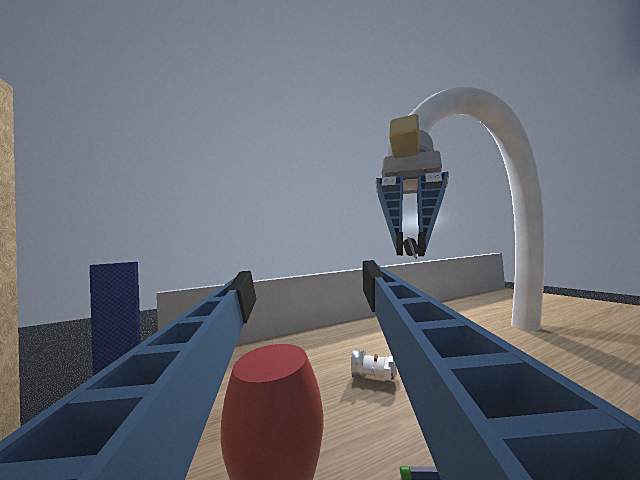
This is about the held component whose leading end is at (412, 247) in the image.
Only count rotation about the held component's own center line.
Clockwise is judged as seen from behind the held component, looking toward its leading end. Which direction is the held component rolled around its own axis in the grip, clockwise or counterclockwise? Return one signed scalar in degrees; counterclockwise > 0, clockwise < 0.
-19
